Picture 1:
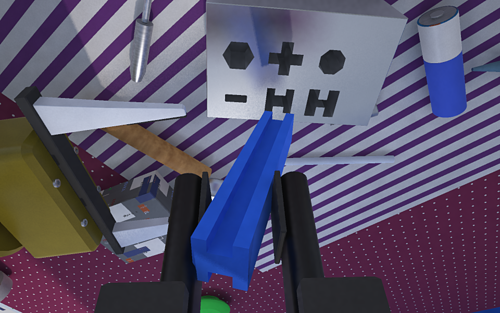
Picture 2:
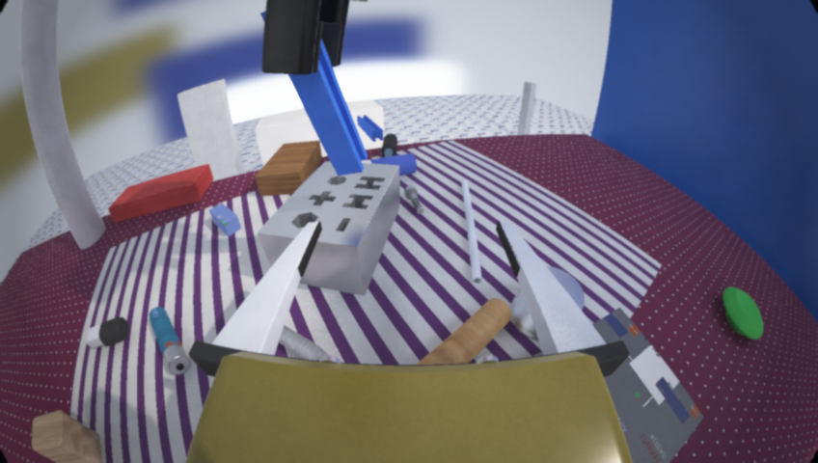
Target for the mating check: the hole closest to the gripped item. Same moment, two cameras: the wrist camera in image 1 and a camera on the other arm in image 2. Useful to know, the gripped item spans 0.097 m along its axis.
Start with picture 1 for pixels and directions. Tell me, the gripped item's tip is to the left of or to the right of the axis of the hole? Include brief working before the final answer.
Tip at (278, 126), hole at (279, 101)
Gap along the axis ≈ 26.1 mm
Pushed straight in, it lands at (274, 101)
Its miss has a component of 4.9 px to the left
Scale that way ≈ 1.72 px/mm
Offset = 4.9 / 1.72 = 2.8 mm
So: Left
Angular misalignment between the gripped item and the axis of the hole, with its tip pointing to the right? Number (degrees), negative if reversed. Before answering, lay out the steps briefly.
Tip at (278, 126)
50 mm back along its center line: (258, 174)
If it were straight, that would be at (290, 196)
The difference has a component of 26.8 px to the left
At about 2.54 px/mm, that's 26.8 / 2.54 = 10.6 mm
Its tail end leans asin(10.6 / 50) = 12° that way, so its tip points to the right
So: 12
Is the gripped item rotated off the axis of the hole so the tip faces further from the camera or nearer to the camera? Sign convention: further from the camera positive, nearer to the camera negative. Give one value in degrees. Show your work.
Tip at (278, 126)
50 mm back along its center line: (258, 174)
If it were straight, that would be at (290, 196)
The difference has a component of 22.3 px nearer to the camera
At about 1.81 px/mm, that's 22.3 / 1.81 = 12.3 mm
Its tail end leans asin(12.3 / 50) = 14° that way, so its tip points further from the camera
So: 14
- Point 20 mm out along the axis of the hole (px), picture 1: (282, 119)
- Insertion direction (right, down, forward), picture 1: [-0.02, -0.64, 0.77]
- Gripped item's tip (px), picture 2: (352, 165)
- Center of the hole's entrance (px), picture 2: (358, 201)
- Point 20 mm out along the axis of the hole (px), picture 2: (355, 172)
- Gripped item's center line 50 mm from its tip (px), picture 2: (319, 89)
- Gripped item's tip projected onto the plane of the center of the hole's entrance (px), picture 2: (356, 203)
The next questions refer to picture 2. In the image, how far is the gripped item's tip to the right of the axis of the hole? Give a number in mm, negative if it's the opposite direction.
-0.9
